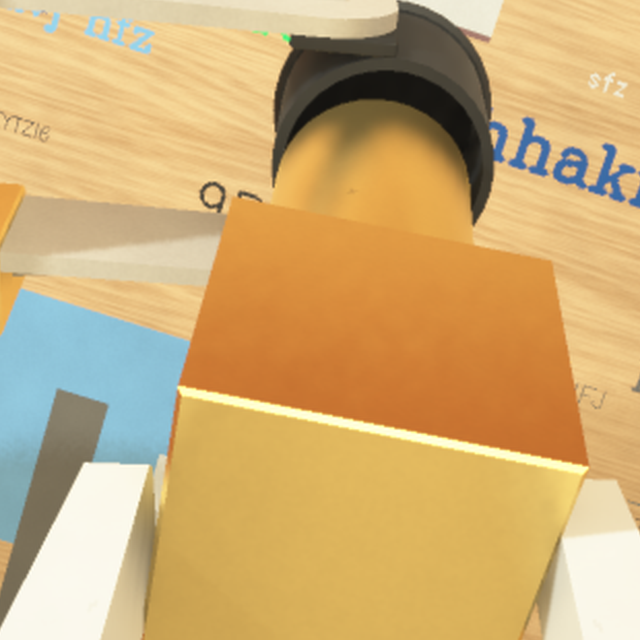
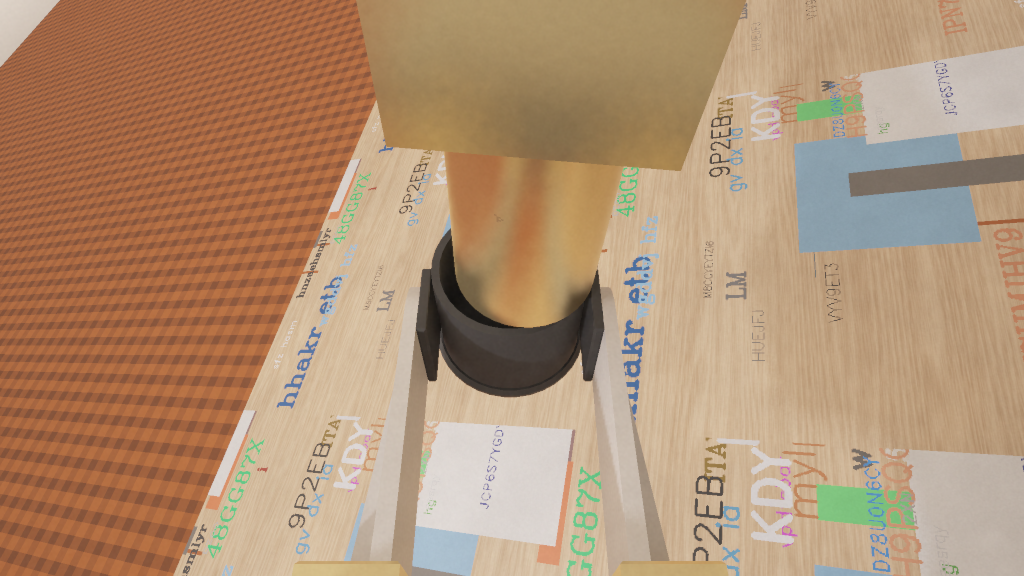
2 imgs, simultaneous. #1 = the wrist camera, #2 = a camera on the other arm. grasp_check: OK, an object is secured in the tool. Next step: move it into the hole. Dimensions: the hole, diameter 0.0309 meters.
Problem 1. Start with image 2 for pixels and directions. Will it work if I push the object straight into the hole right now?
No. Move the object 3.2 mm left and 1.1 mm away from the camera. Then slide it straight in.

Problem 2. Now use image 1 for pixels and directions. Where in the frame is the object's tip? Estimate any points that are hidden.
[371, 191]

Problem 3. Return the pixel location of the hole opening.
[382, 170]

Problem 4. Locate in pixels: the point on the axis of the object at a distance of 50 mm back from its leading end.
[359, 350]

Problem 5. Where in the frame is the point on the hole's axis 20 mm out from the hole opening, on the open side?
[382, 221]

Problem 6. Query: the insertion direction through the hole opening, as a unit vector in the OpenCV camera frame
[0.07, -0.56, 0.82]

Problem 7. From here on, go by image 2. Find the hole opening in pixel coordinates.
[509, 266]

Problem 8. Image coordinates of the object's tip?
[524, 269]

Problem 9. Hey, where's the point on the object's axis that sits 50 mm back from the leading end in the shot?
[539, 84]

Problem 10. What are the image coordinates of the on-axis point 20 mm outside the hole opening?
[509, 206]

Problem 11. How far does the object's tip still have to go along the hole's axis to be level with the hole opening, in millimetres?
0.7 mm

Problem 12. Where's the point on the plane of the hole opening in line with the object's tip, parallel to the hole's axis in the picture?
[524, 270]

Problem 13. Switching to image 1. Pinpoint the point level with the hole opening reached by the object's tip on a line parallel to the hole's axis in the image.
[371, 189]

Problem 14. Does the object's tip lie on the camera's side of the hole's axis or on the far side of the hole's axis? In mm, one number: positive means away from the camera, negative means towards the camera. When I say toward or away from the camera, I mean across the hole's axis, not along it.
3.0

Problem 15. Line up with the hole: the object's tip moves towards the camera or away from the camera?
Towards
